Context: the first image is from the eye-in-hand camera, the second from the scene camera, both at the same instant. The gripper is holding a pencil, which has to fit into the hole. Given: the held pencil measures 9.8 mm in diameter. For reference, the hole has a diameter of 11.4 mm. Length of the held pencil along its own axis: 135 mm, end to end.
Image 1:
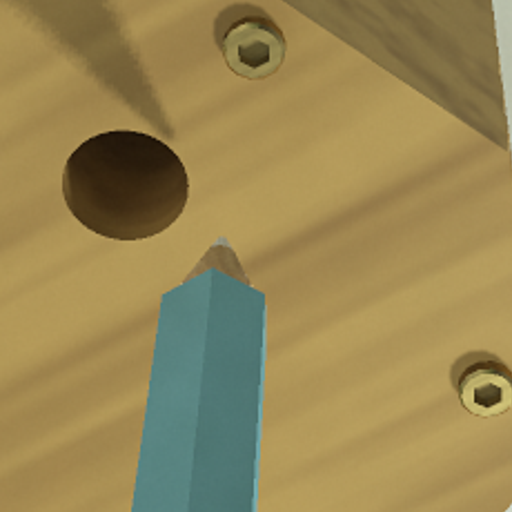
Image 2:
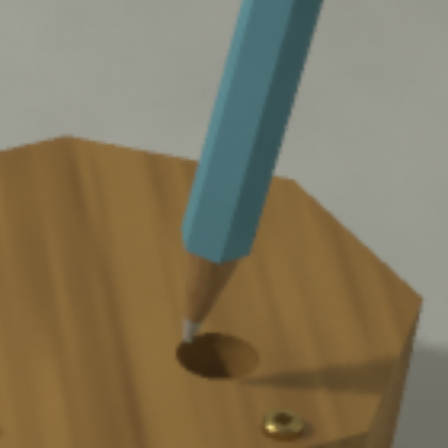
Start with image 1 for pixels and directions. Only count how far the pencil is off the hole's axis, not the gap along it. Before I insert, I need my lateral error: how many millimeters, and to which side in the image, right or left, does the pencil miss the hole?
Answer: 9 mm, right
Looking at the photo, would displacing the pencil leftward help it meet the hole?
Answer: Yes
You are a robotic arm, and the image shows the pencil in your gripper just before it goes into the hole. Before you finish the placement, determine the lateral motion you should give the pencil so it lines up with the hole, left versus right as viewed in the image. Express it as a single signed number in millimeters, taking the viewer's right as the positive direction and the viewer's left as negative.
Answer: -9 mm
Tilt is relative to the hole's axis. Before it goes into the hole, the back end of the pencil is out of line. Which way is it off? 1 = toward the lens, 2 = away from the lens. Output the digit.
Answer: 1
